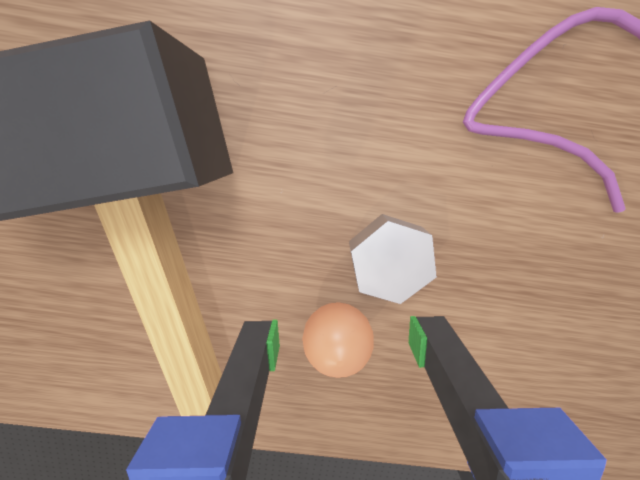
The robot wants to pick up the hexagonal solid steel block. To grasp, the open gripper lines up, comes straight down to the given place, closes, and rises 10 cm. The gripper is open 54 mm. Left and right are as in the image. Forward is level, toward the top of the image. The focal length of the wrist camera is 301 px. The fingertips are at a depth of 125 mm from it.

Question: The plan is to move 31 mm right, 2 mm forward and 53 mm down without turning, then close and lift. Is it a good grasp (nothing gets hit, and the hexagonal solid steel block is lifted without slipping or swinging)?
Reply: Yes.

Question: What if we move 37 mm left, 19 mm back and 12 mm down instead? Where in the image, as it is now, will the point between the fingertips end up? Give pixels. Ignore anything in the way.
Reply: (263, 349)

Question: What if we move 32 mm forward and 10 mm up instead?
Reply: (348, 269)

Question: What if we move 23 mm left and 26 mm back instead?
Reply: (290, 380)

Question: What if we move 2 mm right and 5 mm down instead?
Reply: (347, 324)

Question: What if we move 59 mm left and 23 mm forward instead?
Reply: (194, 281)

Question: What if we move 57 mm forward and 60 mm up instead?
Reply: (378, 258)

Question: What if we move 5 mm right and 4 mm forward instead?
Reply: (356, 323)
